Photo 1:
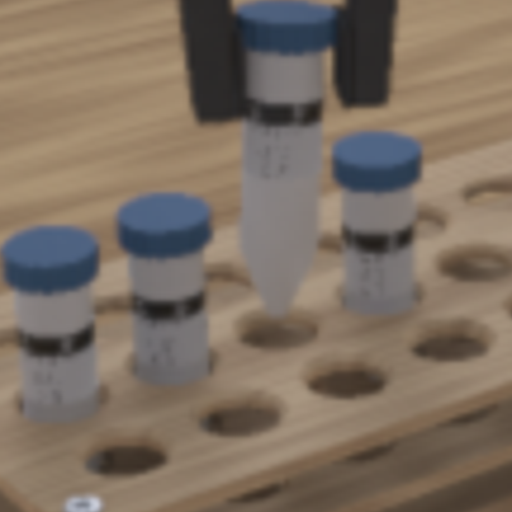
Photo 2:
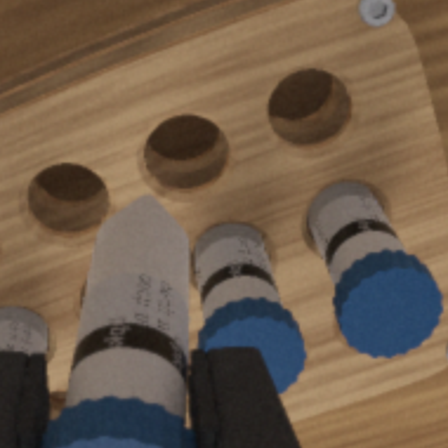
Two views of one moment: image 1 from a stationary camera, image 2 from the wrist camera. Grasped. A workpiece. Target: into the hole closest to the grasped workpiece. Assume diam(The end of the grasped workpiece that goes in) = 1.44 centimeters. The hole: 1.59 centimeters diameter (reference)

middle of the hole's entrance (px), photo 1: [238, 412]
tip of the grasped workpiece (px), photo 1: [277, 314]
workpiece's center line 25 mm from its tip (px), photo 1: [281, 185]
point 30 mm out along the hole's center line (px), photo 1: [231, 268]
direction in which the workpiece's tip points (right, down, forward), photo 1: [-0.04, 0.96, 0.29]
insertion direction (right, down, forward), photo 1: [0.03, 0.92, 0.40]
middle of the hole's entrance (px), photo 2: [187, 157]
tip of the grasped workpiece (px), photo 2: [146, 203]
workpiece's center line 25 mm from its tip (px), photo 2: [136, 300]
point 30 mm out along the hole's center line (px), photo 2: [201, 234]
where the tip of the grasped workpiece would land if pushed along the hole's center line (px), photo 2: [143, 156]
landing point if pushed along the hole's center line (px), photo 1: [280, 407]
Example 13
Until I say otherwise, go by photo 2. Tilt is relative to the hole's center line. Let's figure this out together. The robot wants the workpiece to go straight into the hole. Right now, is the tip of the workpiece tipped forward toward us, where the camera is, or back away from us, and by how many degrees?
Forward toward us, 5 degrees.
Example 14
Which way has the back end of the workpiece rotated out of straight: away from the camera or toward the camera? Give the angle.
Away from the camera, 5°
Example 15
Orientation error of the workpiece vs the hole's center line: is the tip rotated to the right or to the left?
right
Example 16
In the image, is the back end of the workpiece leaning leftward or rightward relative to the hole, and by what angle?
Leftward, 5°
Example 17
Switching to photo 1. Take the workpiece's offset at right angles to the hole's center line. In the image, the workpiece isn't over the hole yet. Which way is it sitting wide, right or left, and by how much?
Right, 7.9 mm
